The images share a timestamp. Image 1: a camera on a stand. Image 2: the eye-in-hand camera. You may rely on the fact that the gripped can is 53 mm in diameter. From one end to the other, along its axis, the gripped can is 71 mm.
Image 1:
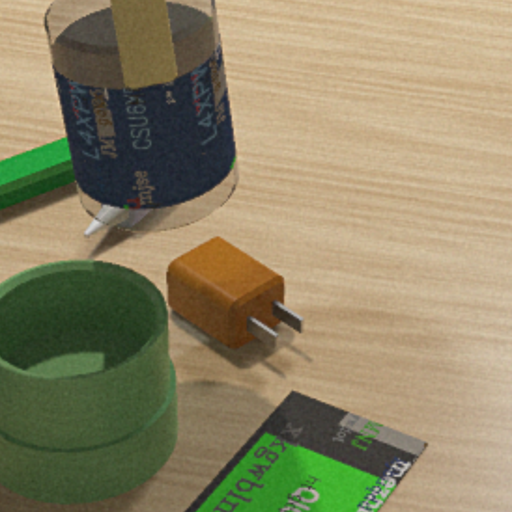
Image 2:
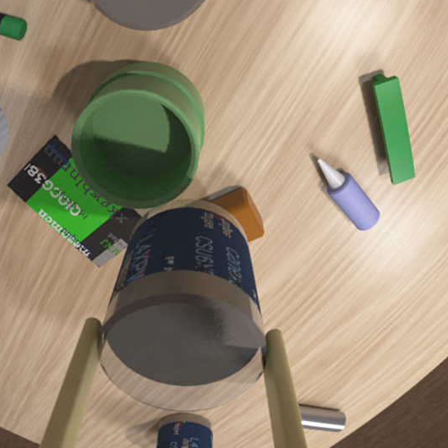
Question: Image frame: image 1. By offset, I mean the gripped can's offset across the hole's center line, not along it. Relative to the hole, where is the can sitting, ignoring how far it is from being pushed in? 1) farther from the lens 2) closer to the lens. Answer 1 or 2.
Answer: 1

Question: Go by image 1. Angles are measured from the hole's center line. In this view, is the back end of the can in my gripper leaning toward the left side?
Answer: Yes

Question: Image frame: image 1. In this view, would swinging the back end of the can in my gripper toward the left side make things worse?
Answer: Yes

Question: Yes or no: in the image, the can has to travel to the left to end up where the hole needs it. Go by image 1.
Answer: Yes
